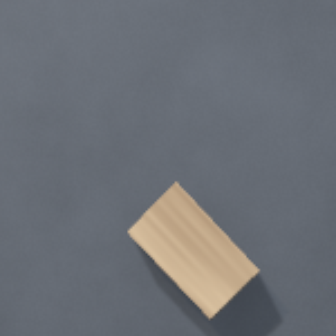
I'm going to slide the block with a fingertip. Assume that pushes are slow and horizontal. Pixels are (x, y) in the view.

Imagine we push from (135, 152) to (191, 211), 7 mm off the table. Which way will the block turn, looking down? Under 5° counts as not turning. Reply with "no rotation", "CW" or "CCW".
CW
